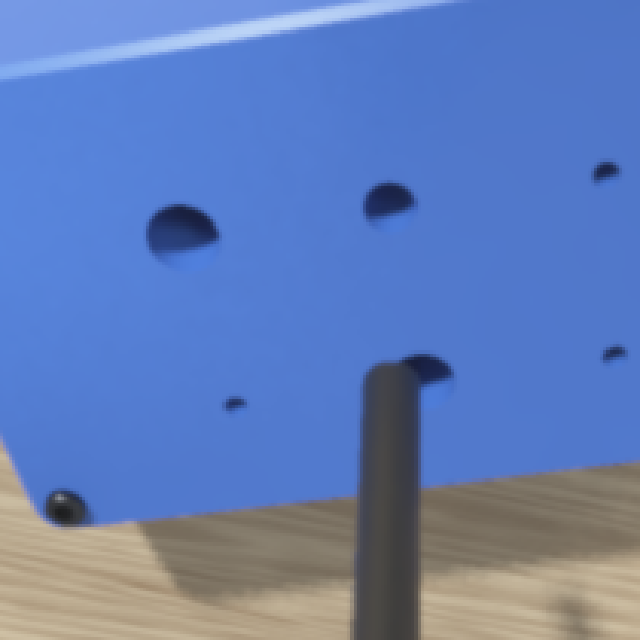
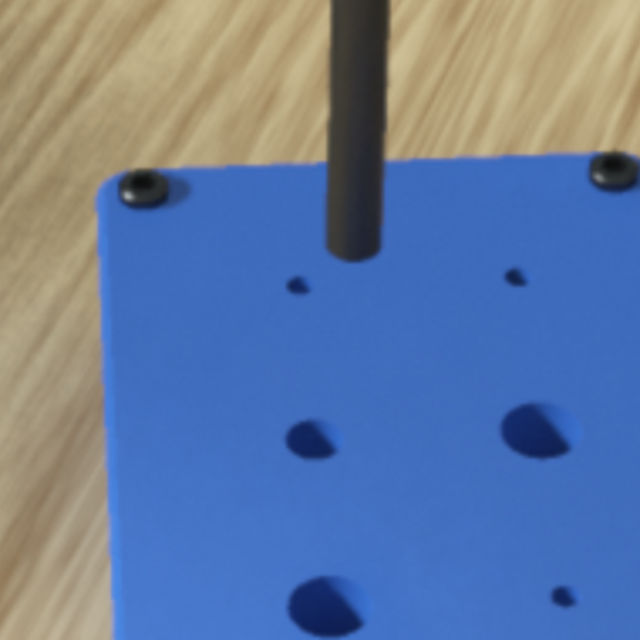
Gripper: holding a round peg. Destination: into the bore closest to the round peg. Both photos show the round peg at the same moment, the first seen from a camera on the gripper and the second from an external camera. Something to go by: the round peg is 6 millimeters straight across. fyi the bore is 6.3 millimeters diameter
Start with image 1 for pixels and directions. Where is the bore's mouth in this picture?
(389,207)
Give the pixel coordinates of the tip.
(390,384)
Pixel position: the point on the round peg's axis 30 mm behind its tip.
(386,591)
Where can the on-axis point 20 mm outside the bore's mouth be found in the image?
(386,305)
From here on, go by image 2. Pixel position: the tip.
(353,243)
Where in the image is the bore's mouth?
(314,439)
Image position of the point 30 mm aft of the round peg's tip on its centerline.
(360,17)
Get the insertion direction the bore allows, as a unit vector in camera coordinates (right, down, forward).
[-0.02, 0.72, 0.69]
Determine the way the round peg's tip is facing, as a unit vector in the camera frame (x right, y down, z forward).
[-0.03, 0.73, 0.69]
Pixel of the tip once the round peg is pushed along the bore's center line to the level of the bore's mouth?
(350,438)
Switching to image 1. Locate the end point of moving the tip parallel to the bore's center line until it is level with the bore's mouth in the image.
(394,238)
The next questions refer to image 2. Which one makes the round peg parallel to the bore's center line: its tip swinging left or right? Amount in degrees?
Right, 1°
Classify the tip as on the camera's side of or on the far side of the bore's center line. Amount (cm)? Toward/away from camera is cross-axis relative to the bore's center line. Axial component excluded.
0.0 cm
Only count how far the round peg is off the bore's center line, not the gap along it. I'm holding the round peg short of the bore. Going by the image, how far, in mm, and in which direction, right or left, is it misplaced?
4 mm, right
